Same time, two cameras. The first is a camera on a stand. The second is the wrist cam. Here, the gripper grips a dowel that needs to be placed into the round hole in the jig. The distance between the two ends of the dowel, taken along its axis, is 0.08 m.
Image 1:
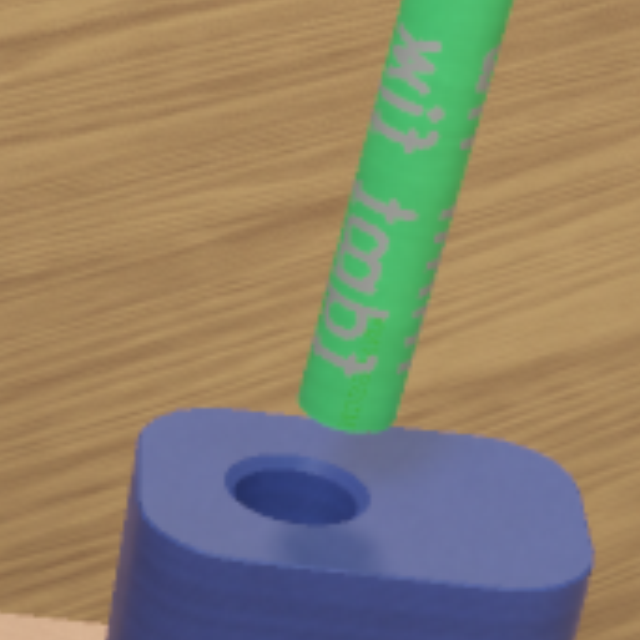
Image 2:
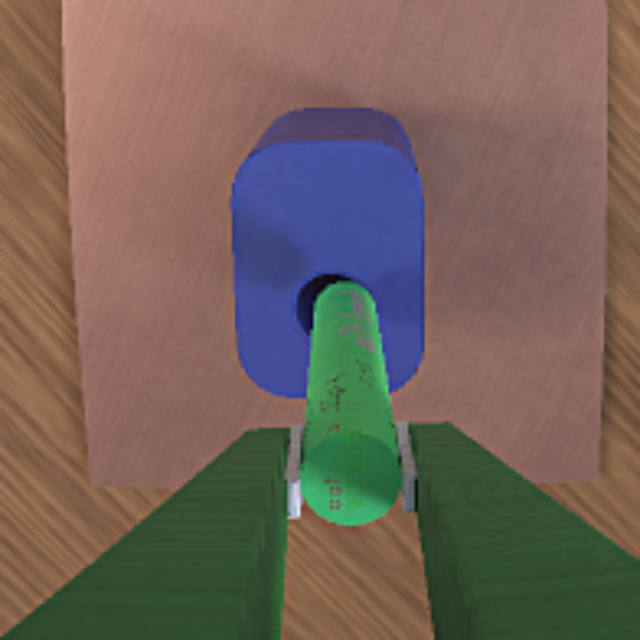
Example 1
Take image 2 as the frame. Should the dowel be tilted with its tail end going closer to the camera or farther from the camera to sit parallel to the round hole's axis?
farther

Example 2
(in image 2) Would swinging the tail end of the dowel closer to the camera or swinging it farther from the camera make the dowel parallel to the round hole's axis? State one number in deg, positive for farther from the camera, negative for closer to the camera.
4
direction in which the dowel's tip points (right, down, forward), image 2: [-0.02, 0.01, 1.00]
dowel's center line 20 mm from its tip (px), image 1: (393, 236)
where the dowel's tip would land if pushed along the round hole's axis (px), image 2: (346, 293)
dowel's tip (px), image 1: (346, 407)

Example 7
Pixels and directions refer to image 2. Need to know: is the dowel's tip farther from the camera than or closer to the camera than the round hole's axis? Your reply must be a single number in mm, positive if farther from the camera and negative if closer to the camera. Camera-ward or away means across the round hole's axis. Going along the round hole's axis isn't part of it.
-3.4

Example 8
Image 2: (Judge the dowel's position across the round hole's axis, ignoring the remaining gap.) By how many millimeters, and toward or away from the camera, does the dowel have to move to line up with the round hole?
3.4 mm away from the camera.
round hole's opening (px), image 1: (297, 489)
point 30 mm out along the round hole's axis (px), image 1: (345, 232)

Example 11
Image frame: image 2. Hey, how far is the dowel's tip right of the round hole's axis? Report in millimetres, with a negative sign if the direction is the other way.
2.3

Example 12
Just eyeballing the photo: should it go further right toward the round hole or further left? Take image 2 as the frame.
It should go further left.

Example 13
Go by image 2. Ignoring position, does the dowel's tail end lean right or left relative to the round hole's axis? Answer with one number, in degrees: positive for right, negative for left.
1

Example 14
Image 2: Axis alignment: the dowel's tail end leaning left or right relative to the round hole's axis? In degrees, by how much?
1 degree right
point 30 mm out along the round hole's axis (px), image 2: (325, 363)
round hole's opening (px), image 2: (331, 310)
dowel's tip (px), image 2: (345, 311)
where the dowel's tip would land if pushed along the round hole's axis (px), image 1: (327, 504)
